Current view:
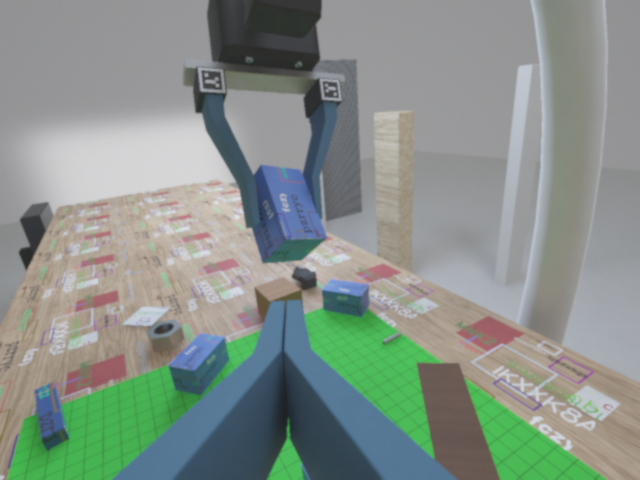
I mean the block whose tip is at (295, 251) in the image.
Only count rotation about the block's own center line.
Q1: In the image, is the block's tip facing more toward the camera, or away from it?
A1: toward
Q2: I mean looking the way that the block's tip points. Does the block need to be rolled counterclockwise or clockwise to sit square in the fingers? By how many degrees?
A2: 16° clockwise
